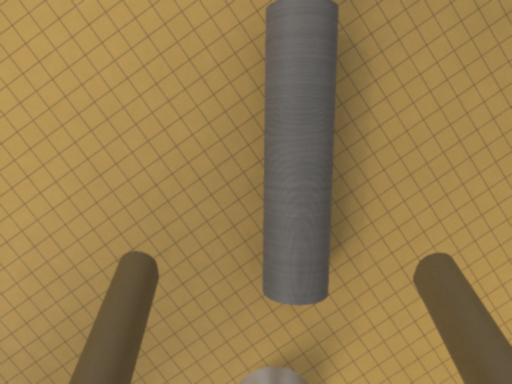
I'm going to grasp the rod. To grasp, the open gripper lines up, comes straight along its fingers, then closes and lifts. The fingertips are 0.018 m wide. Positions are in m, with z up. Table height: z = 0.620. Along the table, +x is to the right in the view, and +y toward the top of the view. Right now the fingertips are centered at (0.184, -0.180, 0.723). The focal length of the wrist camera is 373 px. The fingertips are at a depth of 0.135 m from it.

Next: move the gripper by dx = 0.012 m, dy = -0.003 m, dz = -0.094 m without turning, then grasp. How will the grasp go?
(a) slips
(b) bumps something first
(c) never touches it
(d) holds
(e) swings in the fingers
d

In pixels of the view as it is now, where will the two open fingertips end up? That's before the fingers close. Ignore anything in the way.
(213, 222) and (365, 223)

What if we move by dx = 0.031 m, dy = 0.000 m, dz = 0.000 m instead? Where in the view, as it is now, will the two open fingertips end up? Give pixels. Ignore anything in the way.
(243, 269) and (497, 270)

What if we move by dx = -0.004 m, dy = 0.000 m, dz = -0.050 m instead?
(172, 235) and (360, 236)

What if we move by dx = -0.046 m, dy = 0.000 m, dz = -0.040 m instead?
(78, 241) and (280, 242)

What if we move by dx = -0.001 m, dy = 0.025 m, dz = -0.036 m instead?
(173, 188) and (381, 190)

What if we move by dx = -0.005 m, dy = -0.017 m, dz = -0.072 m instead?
(180, 255) and (346, 256)

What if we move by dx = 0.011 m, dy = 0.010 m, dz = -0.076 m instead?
(209, 206) and (374, 207)

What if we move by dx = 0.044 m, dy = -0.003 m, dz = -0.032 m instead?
(275, 251) and (479, 252)
